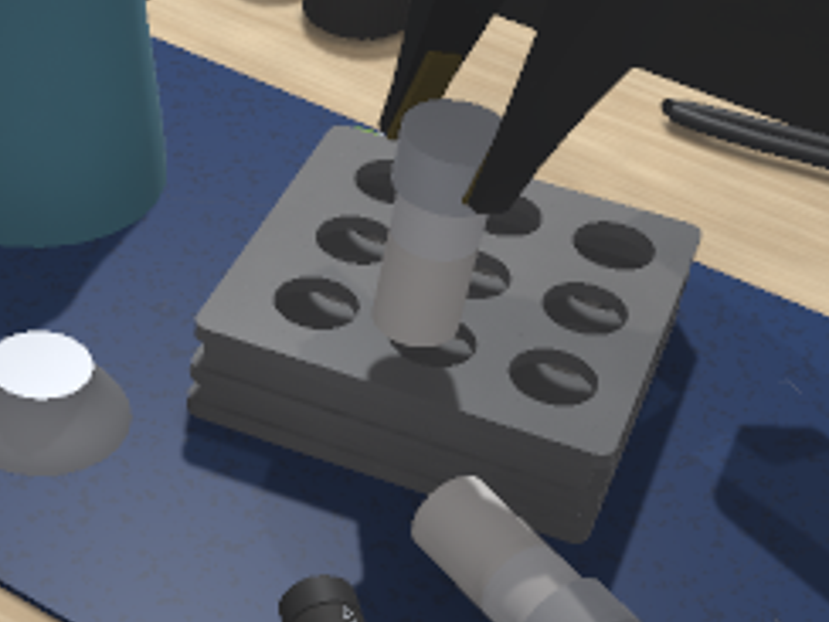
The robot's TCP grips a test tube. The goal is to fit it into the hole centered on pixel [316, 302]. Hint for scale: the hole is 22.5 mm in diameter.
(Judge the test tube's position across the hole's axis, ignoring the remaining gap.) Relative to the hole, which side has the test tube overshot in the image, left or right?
Right
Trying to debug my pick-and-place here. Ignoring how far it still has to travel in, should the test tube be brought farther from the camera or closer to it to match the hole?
Farther
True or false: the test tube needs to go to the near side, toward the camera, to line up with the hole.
False
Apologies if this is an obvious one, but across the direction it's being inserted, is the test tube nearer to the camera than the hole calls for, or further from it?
nearer
